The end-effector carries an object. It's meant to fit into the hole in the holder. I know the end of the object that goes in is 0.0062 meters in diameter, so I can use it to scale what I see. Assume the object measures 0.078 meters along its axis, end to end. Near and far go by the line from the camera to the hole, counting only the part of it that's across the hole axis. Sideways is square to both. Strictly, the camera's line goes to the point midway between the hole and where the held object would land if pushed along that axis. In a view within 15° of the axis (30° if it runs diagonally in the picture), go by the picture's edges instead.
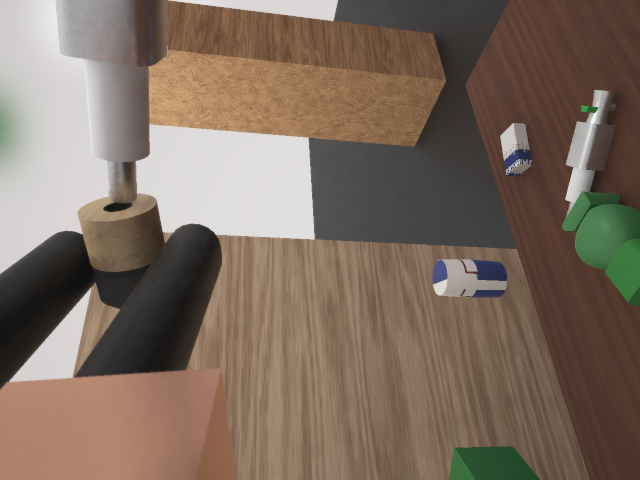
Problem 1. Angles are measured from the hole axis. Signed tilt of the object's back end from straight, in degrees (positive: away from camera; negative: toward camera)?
-9°
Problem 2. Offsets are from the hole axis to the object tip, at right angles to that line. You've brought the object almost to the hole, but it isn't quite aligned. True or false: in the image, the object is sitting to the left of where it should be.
False
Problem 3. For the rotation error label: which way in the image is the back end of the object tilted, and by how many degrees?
Right, 8°
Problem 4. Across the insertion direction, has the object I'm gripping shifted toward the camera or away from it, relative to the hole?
It has shifted away from the camera.
